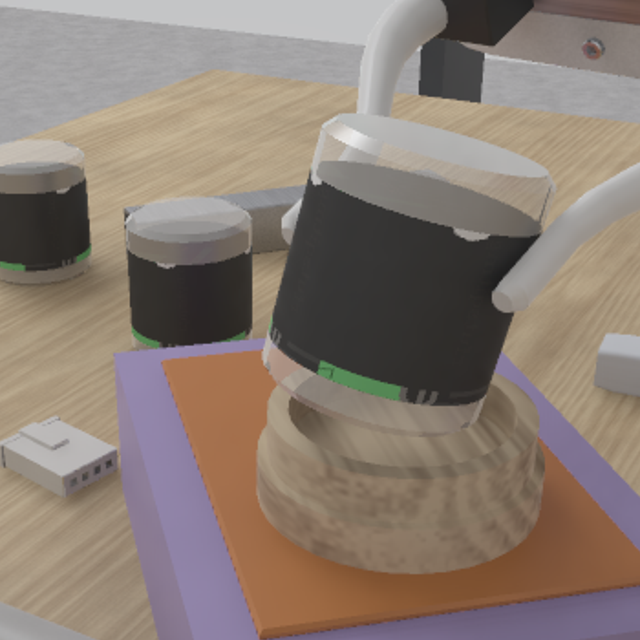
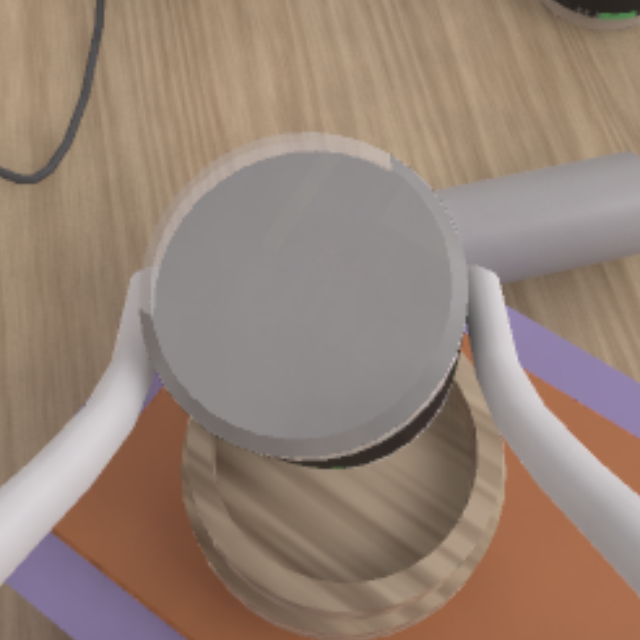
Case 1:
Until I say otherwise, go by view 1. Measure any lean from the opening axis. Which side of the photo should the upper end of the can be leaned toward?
The left.
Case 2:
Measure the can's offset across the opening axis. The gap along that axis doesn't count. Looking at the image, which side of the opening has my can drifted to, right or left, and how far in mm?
Left, 7 mm
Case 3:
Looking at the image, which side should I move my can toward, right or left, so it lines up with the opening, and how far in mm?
Right, 7 mm
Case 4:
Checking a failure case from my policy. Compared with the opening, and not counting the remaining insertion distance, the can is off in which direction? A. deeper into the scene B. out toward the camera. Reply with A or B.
B
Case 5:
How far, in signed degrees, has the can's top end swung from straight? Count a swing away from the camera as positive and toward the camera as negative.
+7°
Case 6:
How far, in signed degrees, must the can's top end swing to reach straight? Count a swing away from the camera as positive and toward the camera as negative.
-7°
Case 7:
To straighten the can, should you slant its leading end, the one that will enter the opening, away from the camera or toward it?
away
